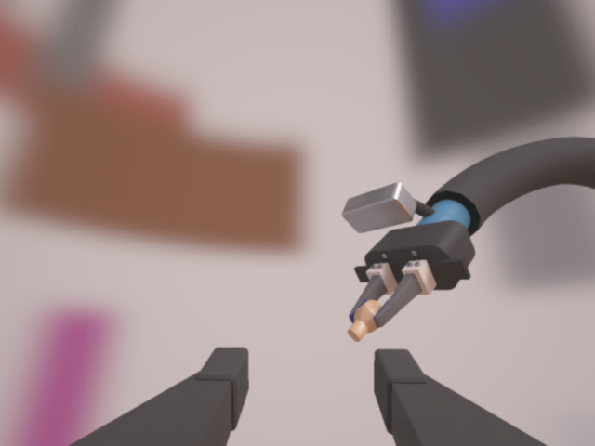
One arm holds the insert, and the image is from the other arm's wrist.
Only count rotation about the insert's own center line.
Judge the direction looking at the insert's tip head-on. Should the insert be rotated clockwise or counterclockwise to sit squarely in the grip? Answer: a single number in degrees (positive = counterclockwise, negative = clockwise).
-30
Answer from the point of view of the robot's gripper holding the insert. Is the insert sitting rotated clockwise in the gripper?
Yes
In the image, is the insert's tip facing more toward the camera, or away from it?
Toward
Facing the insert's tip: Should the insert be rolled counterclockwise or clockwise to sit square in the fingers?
Clockwise
